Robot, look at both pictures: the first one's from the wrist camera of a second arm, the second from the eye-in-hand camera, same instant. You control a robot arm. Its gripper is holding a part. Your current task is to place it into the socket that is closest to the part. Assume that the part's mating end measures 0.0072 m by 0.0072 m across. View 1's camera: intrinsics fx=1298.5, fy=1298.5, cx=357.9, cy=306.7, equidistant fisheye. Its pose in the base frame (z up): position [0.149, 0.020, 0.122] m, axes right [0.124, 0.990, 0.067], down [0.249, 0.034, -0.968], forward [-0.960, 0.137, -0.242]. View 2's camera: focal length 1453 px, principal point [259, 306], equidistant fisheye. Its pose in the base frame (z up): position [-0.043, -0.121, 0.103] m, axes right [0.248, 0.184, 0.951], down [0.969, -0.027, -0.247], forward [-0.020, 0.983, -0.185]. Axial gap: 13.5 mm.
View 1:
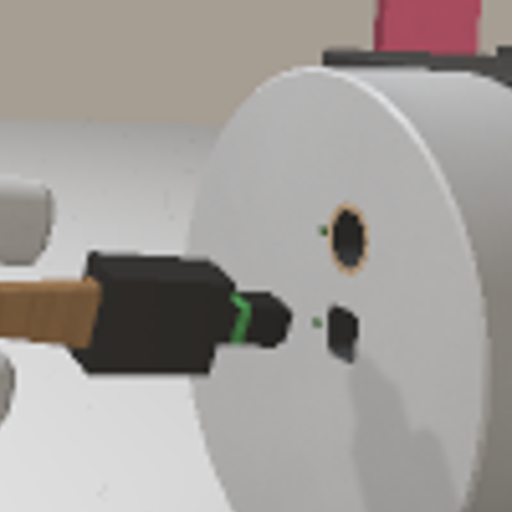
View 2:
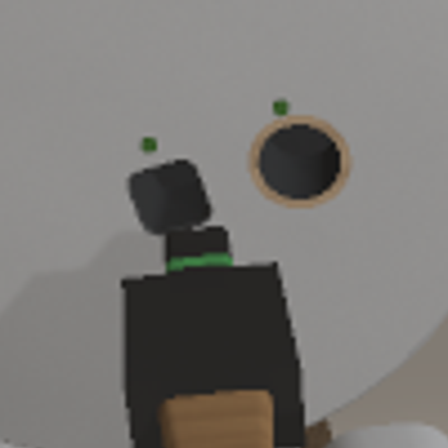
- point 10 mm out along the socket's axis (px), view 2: [160, 233]
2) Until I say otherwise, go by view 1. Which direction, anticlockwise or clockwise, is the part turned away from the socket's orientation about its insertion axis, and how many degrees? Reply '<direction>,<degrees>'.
clockwise,14
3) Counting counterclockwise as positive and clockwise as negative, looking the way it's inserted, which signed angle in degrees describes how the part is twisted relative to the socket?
-14°
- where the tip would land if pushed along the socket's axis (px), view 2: [206, 201]
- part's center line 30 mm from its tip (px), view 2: [213, 389]
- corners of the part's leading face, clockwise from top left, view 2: [169, 231], [219, 226], [223, 270], [174, 275]
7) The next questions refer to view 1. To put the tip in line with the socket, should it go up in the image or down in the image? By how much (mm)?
down, 3.4 mm
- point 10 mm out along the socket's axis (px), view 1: [291, 339]
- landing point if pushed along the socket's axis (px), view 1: [349, 312]
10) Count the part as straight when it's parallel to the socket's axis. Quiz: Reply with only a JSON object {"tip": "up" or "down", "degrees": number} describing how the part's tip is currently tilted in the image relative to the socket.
{"tip": "down", "degrees": 6}
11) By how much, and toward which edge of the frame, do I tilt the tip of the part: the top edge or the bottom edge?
6° toward the top edge
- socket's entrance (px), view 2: [169, 198]
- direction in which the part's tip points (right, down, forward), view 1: [0.78, 0.03, 0.62]
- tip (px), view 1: [280, 319]
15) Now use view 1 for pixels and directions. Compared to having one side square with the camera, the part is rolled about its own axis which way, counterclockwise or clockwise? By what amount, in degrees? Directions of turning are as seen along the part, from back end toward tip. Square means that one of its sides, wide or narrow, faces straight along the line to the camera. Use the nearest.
Unclear from this view: probably between 32° clockwise and 18° counterclockwise. I'd look again from closer, or from another side.
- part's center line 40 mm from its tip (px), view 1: [56, 312]
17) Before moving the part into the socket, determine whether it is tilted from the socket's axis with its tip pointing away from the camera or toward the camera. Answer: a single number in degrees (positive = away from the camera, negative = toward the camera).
+4
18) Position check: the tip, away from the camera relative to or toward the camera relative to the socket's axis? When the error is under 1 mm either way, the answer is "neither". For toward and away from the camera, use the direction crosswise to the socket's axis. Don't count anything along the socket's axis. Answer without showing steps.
toward
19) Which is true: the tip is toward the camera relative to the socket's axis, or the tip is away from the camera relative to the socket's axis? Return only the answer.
toward
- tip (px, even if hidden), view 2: [196, 250]
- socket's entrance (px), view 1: [341, 333]
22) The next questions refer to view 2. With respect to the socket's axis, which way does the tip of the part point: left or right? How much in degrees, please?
left, 8°
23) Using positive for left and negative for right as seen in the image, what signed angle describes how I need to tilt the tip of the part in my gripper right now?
-8°
